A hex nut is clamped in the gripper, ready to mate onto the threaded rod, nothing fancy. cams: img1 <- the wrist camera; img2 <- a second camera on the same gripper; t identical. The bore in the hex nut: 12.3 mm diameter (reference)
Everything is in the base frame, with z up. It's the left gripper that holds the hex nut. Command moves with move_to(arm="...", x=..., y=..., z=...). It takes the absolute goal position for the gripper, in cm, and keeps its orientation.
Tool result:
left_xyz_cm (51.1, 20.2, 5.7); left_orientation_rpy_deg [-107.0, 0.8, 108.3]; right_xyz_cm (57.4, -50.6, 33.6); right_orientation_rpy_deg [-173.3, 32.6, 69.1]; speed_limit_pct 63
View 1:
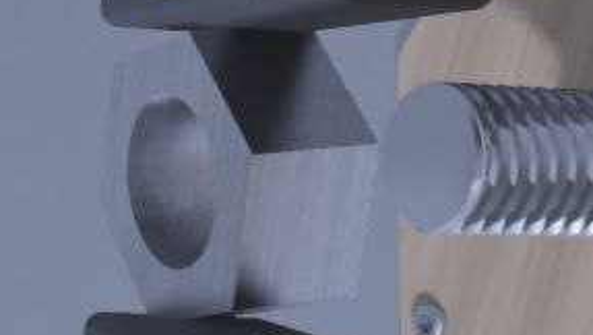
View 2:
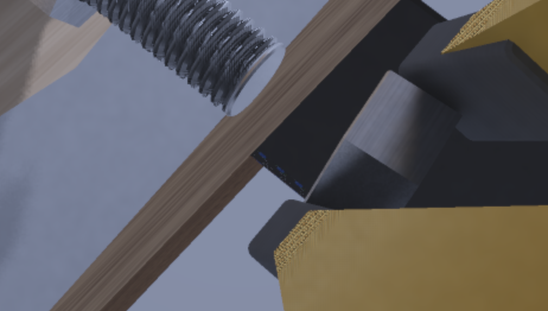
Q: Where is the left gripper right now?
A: (51.1, 20.2, 5.7)
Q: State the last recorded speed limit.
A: 63%
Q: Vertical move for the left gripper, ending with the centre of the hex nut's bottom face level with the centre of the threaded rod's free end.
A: move_to(arm="left", x=51.1, y=20.2, z=4.4)
